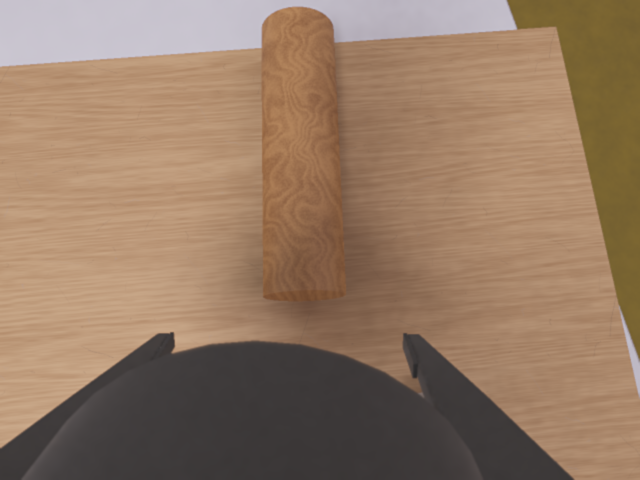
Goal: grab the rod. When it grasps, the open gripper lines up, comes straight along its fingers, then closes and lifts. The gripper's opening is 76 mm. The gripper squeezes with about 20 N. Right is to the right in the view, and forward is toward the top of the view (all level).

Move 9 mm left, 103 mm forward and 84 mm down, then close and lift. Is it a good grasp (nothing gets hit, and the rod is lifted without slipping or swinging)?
Yes.
